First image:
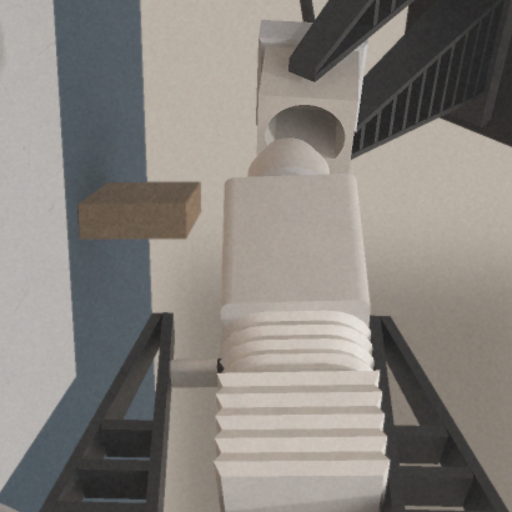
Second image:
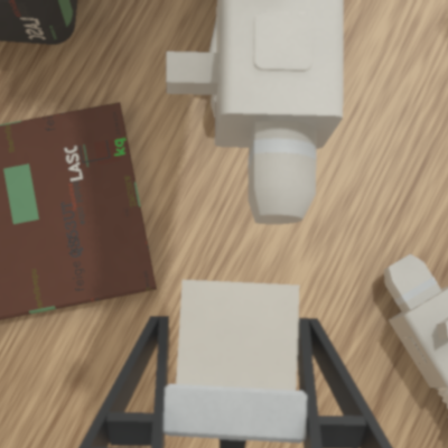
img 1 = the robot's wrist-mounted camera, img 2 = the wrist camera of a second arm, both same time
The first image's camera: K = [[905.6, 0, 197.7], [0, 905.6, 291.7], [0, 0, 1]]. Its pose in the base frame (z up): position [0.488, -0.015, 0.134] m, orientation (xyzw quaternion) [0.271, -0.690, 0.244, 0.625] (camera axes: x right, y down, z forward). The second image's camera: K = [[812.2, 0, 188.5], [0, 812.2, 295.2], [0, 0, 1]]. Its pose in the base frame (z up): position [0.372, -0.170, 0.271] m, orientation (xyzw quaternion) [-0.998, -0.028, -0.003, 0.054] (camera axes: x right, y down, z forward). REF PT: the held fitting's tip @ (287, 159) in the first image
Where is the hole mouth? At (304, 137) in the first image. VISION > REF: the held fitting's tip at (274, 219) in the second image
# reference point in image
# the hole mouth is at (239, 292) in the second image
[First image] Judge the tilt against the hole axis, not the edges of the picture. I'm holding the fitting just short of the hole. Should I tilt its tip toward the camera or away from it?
Away from the camera.

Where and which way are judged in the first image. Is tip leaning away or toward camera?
toward

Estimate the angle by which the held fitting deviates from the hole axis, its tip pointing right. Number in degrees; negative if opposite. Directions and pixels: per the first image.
-5

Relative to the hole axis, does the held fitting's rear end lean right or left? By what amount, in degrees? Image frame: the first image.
5° right

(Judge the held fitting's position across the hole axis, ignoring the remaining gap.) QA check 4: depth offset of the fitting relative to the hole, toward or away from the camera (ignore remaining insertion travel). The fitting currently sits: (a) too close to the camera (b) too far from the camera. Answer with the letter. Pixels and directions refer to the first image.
a

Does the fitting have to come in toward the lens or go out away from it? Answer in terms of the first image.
out

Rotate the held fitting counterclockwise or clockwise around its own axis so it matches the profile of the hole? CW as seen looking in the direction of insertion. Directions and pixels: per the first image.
clockwise

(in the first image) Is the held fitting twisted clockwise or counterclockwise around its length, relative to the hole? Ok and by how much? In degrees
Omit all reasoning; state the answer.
3° counterclockwise
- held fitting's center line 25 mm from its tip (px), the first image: (291, 264)
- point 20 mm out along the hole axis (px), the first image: (299, 208)
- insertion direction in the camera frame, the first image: [0.13, -0.73, 0.67]
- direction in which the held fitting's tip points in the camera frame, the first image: [0.04, -0.76, 0.65]
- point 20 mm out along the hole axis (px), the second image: (244, 176)
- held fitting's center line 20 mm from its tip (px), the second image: (275, 105)
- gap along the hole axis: 13 mm
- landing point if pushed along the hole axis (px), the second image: (270, 296)
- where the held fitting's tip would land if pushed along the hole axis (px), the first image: (292, 113)

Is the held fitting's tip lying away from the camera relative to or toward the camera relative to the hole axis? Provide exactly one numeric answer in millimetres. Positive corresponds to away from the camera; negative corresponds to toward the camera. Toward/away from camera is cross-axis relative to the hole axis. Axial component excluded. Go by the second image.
3

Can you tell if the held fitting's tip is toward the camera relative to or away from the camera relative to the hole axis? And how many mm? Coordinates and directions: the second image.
3 mm away

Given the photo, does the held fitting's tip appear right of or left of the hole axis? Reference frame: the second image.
right

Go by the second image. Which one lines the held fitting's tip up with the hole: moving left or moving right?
left
